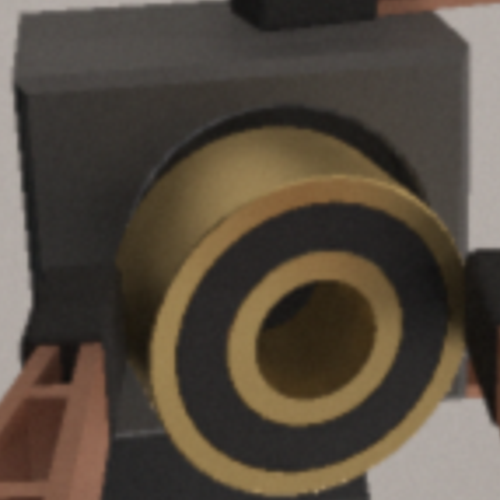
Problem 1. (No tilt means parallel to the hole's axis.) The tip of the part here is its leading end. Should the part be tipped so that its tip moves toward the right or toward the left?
Its tip should move toward the right.

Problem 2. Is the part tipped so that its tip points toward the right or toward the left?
Its tip points toward the left.

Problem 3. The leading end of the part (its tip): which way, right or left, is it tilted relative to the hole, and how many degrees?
Left, 11°

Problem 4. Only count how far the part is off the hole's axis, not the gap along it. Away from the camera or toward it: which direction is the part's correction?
Away from the camera.

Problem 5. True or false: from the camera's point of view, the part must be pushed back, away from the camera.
True

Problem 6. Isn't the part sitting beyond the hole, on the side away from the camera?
No

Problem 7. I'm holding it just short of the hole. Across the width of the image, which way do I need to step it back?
To the right.

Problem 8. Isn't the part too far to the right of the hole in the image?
No
